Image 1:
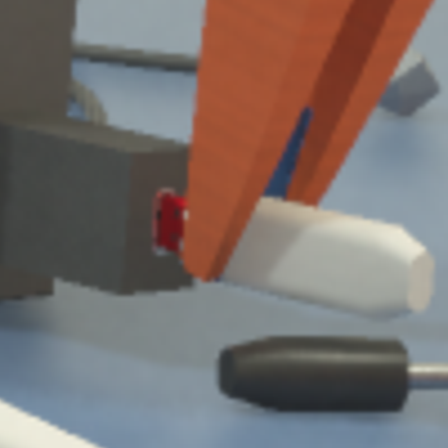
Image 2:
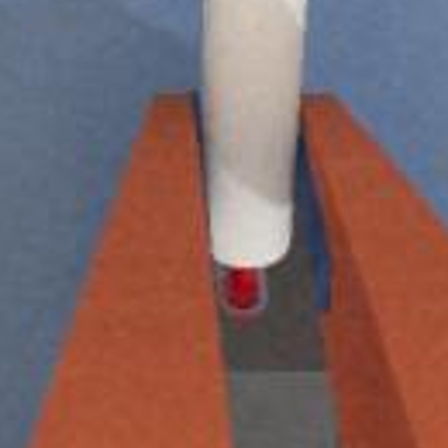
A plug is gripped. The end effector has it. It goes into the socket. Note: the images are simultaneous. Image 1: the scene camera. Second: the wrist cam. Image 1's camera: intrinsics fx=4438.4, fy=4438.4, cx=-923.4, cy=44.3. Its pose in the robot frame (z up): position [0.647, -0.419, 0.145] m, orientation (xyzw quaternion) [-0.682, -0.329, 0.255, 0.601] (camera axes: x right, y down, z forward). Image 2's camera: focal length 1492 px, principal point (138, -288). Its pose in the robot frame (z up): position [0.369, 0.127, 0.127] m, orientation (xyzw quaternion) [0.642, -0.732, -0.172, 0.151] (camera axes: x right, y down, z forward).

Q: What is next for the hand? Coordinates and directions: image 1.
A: It's lined up and straight, so push it straight in.
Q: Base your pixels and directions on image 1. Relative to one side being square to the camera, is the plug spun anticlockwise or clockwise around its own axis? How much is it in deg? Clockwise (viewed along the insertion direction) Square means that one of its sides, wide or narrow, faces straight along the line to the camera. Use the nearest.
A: Unclear from this view: probably between 4° anticlockwise and 32° anticlockwise. I'd look again from closer, or from another side.
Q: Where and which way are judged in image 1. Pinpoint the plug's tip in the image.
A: (164, 221)
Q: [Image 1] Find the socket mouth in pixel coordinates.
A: (163, 221)
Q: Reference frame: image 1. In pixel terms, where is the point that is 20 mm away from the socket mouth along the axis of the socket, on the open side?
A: (266, 246)
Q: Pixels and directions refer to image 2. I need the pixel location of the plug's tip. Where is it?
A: (239, 269)
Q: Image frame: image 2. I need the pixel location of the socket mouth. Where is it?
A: (240, 270)
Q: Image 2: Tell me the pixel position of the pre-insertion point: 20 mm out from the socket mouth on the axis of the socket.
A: (247, 93)
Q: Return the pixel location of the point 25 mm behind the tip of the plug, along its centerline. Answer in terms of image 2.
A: (250, 45)
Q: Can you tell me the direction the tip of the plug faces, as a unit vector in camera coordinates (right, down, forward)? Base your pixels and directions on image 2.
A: [0.00, 0.89, 0.45]
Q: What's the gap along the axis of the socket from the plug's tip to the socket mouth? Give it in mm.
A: 0 mm
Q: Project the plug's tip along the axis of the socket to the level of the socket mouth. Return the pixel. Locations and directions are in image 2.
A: (239, 270)
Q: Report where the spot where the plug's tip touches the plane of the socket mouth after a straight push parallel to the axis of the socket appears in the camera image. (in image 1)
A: (163, 220)
